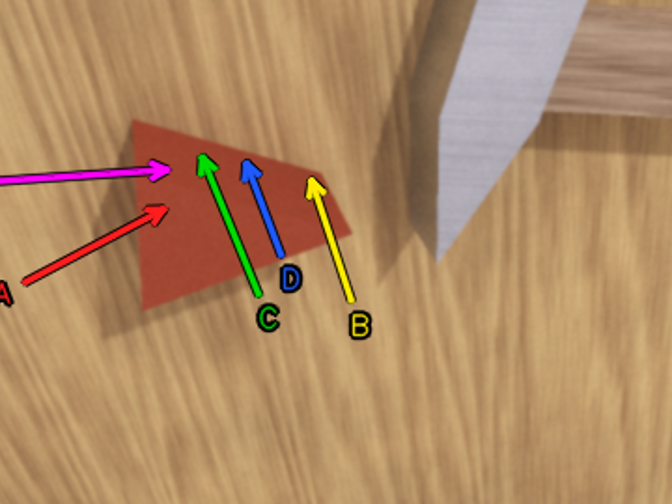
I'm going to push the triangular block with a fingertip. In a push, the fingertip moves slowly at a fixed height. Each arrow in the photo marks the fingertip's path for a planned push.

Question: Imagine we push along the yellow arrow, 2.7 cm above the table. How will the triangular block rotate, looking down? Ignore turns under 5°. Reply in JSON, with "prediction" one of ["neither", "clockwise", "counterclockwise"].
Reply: {"prediction": "counterclockwise"}
